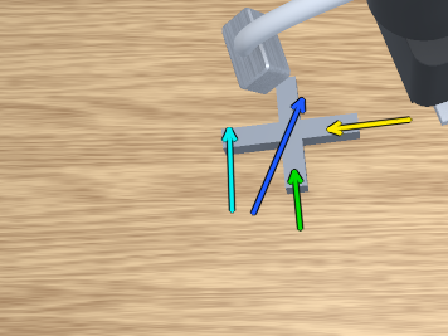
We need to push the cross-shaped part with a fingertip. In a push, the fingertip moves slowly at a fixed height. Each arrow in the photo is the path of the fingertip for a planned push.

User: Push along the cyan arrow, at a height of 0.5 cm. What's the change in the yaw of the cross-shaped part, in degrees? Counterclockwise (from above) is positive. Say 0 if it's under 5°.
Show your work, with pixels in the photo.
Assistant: The push goes from (232, 210) to (229, 129).
In the photo, it goes mostly up.
The center of mass is at (291, 134).
The push's line passes left of the center of mass.
Pushing up, left of the center of mass, turns it clockwise.
Answer: -25
